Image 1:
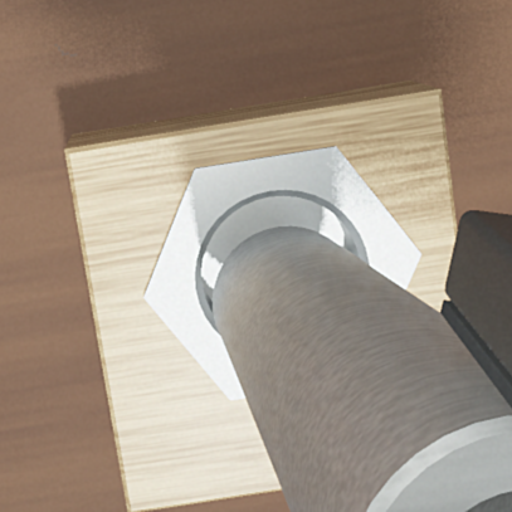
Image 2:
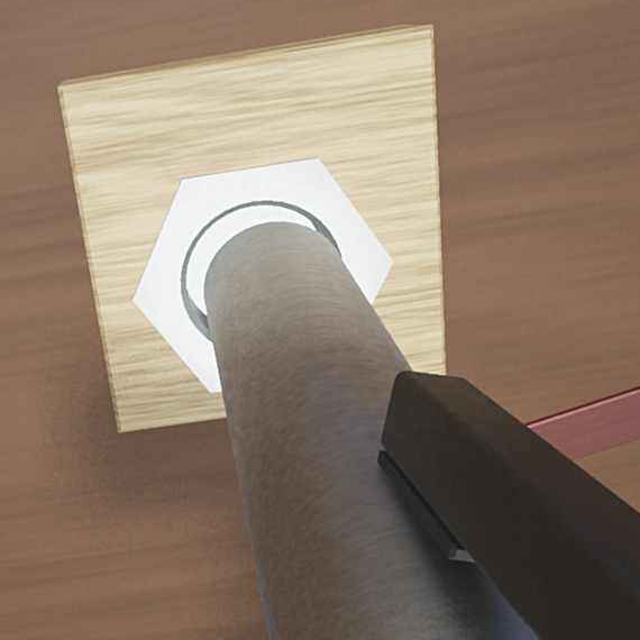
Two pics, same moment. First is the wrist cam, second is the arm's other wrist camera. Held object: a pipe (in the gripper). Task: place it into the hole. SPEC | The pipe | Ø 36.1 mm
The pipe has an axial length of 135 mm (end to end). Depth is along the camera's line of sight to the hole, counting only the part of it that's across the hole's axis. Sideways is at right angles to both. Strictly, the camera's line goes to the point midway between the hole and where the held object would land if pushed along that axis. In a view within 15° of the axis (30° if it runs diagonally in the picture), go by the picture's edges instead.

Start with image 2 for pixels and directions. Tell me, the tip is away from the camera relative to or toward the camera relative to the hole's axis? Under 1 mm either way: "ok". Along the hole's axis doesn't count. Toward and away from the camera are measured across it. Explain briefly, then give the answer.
Image 2: tip at (274, 288), hole at (261, 280)
Image 1: tip at (287, 301), hole at (282, 276)
Let g be the gap along the axis, d the offset away from image 2's camera, and s the offset to the right in image 2
s ≈ 1.7 mm
In image 2 it looks 3.2 mm out along the axis: 0.32 g + 0.95 d - 0.01 s = 3.2
In image 1 it looks 5.9 mm out along the axis: 0.32 g - 0.95 d + 0.05 s = 5.9
Solving: g = 14.1 mm, d = -1.4 mm
Final answer: Toward
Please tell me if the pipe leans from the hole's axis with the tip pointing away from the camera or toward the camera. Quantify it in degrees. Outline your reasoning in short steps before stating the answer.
If it were straight, the pipe would be seen about 20° from end-on
It's seen about 25° from end-on
Its rear end leans 25 - 20 = 5° away from the camera, so its tip points toward the camera
Final answer: Toward, 5 degrees
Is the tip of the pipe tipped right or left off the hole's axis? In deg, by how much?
Right, 4 degrees
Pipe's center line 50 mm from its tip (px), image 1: (334, 358)
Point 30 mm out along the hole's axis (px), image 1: (303, 314)
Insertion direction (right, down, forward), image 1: [-0.01, -0.15, 0.99]
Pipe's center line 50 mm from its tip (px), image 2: (312, 386)
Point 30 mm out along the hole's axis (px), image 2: (281, 317)
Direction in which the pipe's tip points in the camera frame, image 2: [0.02, -0.42, 0.91]
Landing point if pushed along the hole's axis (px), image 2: (265, 273)
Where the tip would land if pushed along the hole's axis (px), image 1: (279, 284)
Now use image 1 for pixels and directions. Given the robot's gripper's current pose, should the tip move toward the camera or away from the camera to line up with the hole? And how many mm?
Toward, 1.5 mm
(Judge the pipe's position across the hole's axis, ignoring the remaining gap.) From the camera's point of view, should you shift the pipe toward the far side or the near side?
The near side
